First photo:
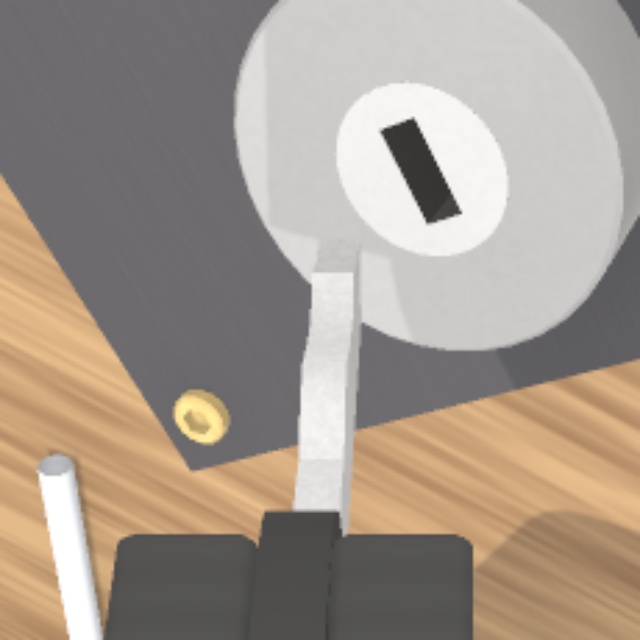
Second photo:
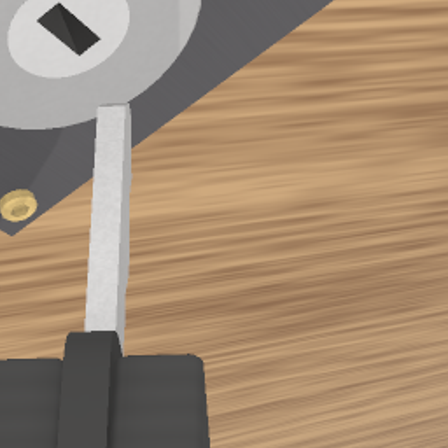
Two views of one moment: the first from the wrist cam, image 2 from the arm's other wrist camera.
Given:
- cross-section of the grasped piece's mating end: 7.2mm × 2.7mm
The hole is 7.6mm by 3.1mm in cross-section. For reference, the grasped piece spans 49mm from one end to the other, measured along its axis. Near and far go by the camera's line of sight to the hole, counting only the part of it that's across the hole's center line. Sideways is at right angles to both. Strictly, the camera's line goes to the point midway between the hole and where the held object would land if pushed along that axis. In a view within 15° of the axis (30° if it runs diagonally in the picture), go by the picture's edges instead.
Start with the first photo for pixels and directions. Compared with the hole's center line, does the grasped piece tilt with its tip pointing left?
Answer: yes
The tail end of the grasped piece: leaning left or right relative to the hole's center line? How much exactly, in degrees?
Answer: 20° right
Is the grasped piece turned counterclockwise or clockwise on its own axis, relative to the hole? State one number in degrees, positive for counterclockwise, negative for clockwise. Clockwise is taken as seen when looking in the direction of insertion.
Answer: -29
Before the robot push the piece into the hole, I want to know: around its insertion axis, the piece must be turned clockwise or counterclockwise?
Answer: Counterclockwise
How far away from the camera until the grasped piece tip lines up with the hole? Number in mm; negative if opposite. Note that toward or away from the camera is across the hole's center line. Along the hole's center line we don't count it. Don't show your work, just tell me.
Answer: -1
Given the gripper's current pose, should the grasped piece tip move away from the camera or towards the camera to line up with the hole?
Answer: towards
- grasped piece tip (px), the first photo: (340, 252)
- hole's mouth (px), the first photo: (421, 172)
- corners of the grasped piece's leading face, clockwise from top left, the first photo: (319, 238), (359, 238), (360, 265), (321, 265)
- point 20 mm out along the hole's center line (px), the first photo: (307, 314)
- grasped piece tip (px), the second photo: (117, 111)
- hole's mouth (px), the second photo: (69, 29)
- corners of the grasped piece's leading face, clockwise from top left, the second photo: (102, 103), (129, 102), (131, 119), (105, 120)
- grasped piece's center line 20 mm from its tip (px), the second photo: (109, 272)
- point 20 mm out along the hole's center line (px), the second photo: (132, 179)
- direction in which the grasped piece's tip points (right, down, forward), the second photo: [0.00, -0.88, 0.47]
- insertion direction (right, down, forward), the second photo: [-0.35, -0.87, 0.35]
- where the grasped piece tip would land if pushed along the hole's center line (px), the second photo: (79, 24)
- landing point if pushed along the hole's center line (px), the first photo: (405, 171)
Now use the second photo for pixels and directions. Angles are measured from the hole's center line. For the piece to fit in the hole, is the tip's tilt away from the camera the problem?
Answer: Yes
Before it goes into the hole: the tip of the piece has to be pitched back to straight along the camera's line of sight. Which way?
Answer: Toward the lens
